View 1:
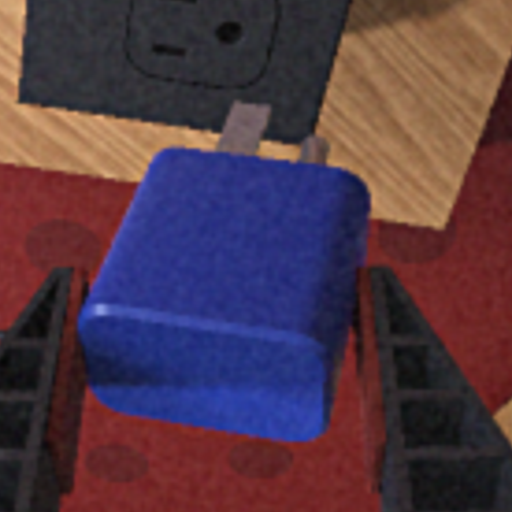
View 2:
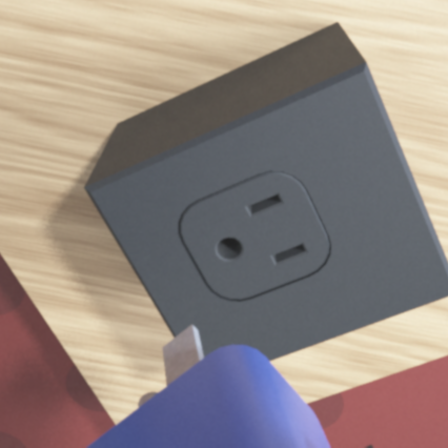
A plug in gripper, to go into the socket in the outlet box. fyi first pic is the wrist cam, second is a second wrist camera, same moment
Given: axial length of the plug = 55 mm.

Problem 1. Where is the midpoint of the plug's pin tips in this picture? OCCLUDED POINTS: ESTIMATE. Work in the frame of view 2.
[179, 381]
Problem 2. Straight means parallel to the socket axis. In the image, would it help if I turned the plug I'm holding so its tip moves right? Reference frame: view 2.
Yes
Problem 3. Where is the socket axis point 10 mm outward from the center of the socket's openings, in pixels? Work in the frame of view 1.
[198, 56]
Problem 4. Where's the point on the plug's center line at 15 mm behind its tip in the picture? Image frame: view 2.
[187, 438]
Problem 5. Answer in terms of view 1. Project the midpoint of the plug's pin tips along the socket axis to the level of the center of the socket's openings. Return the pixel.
[280, 34]
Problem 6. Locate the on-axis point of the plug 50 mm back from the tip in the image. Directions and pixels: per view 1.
[211, 353]
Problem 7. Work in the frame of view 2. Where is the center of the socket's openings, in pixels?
[254, 239]
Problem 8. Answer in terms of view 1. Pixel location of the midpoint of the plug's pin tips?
[282, 140]
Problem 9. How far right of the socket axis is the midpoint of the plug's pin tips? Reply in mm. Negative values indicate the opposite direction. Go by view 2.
-12.7
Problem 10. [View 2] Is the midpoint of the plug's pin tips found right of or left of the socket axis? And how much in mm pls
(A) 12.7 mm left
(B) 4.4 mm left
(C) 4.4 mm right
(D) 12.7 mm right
A
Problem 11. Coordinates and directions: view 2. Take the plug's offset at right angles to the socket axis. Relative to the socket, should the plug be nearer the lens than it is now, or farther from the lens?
Nearer
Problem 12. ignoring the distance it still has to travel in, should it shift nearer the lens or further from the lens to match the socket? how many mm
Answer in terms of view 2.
nearer the lens, 8.8 mm
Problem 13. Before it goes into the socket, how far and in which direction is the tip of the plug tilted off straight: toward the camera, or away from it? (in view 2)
7.9° away from the camera
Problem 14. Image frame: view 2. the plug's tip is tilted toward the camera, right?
no
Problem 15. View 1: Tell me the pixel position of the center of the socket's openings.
[201, 29]
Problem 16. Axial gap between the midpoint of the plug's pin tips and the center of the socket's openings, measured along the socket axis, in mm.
34.9 mm
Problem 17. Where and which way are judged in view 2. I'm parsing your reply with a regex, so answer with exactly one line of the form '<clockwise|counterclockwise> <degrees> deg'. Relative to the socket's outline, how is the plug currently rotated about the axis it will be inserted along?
counterclockwise 11.4 deg
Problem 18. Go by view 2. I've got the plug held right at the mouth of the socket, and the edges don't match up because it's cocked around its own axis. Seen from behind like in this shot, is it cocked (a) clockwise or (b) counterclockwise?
b
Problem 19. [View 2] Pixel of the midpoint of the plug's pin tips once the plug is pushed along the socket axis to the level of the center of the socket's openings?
[193, 272]
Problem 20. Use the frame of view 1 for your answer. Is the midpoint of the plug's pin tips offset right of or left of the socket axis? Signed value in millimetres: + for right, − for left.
15.5
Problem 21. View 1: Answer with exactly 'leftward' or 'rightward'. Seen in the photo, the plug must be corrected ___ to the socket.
leftward
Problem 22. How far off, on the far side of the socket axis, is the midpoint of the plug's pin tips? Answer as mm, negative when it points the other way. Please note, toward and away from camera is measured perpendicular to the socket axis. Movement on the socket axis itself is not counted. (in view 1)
0.5
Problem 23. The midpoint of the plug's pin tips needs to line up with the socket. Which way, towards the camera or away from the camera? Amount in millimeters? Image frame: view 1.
Towards, 0.5 mm
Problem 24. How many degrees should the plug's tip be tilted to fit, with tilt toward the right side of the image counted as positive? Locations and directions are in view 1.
-12.1°
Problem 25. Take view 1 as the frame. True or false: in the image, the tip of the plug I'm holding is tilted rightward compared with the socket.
True
